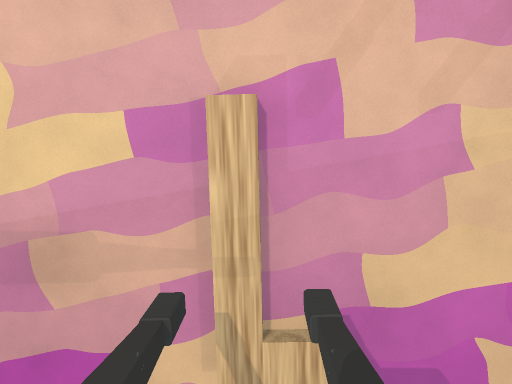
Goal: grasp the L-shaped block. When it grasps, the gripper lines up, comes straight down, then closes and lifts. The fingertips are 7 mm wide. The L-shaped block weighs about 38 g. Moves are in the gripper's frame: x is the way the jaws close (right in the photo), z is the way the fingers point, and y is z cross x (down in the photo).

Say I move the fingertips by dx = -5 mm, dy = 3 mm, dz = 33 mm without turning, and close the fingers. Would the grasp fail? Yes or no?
Yes

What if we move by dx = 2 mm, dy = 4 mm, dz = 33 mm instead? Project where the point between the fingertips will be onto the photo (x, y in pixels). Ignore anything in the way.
(252, 281)

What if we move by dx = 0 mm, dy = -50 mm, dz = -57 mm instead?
(220, 203)

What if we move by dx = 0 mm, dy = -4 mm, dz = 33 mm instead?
(248, 265)

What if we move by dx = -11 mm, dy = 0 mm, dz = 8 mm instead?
(218, 294)

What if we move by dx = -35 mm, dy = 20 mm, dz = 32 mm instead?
(180, 313)
